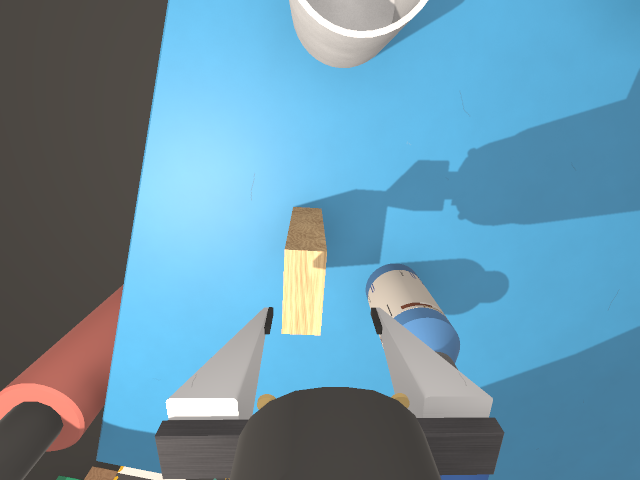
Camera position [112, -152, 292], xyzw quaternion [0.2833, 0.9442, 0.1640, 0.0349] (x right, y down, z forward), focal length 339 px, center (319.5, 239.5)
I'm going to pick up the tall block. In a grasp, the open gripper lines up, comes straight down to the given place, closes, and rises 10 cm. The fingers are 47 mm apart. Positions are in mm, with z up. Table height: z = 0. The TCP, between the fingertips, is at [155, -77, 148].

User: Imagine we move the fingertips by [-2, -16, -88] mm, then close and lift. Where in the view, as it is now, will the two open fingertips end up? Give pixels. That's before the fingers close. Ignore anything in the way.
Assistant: [275, 227] and [340, 228]

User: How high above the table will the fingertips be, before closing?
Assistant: 60 mm

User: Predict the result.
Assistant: It's held firmly, and lifts cleanly.
